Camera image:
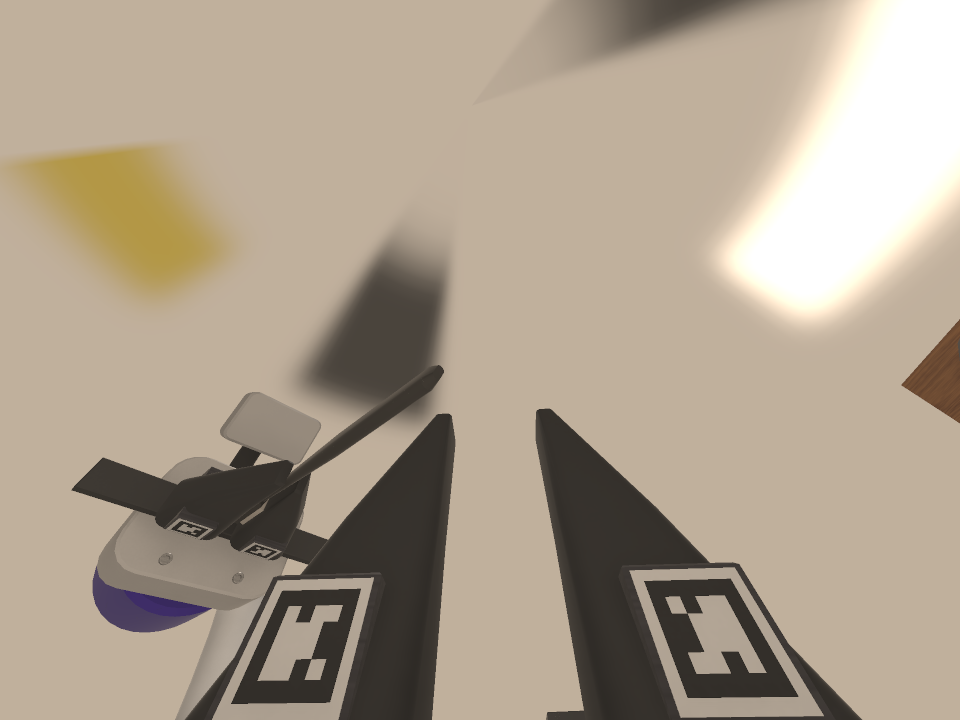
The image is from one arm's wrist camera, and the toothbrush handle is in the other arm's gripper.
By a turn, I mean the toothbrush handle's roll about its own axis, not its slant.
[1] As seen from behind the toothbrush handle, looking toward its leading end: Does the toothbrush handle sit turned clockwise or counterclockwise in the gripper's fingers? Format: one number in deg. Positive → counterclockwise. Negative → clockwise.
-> 18
